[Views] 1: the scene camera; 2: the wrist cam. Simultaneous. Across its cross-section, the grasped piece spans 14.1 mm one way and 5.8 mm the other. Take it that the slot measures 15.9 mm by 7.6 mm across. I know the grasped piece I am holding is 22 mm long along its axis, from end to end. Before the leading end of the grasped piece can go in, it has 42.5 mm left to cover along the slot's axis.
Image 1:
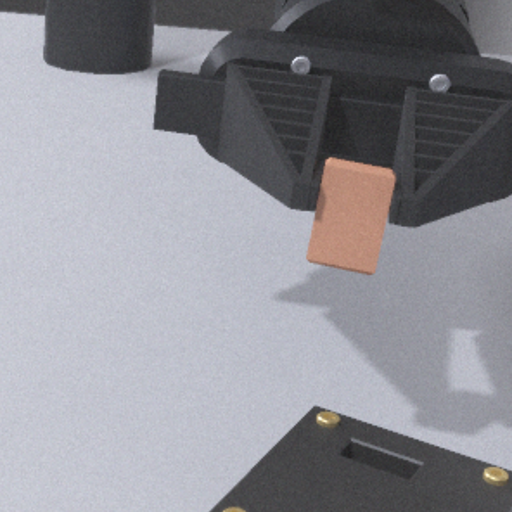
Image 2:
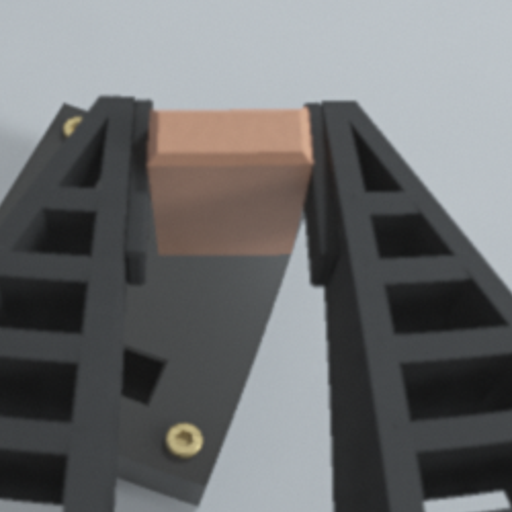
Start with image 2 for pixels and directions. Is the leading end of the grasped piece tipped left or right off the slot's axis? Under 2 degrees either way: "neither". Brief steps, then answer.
Leading end at [225, 233]
20 mm back along its center line: [229, 141]
If it were straight, that would be at [245, 121]
The difference has a component of 16.0 px left
At about 11.15 px/mm, that's 16.0 / 11.15 = 1.4 mm
Its top leans asin(1.4 / 20) = 4° that way, so its leading end points right
=> right

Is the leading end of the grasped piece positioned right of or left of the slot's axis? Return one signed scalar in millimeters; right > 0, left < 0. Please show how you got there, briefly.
Leading end at [225, 233], slot at [106, 364]
Gap along the axis ≈ 42.5 mm
Pushed straight in, it lands at [197, 372]
Its miss has a component of 92.0 px right
Scale that way ≈ 6.68 px/mm
Offset = 92.0 / 6.68 = 13.8 mm
=> 13.8

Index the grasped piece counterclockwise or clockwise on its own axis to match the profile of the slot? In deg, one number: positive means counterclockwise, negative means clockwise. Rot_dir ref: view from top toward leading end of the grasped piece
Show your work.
Across its leading end, its midline runs from [167, 233] to [282, 233]
Matched to the slot, that would run from [171, 217] to [279, 250]
So it's rolled about 19° counterclockwise
=> -19

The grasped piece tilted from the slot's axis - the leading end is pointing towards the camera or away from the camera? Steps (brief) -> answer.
If it were straight, the grasped piece would be seen about 31° from end-on
It's seen about 24° from end-on
Its top leans 31 - 24 = 7° towards the camera, so its leading end points away from the camera
=> away

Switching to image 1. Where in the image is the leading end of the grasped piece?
[339, 266]

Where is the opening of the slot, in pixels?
[379, 458]

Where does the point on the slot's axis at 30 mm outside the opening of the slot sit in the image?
[399, 332]

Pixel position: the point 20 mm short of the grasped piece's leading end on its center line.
[359, 172]

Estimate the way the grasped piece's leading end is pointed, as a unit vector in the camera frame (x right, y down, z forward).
[-0.16, 0.96, 0.22]

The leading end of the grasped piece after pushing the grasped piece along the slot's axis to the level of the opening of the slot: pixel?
[316, 446]

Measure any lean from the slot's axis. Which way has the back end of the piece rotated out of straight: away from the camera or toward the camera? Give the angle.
Away from the camera, 6°

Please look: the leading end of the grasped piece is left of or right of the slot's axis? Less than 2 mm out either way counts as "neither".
left
